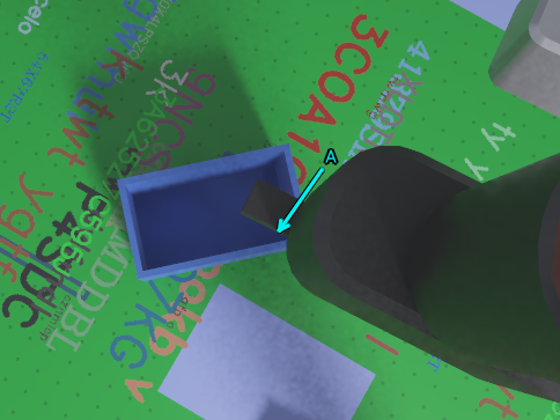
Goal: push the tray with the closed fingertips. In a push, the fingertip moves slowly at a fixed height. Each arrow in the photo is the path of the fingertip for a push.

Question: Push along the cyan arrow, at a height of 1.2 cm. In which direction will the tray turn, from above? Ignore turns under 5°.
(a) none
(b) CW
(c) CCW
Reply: b
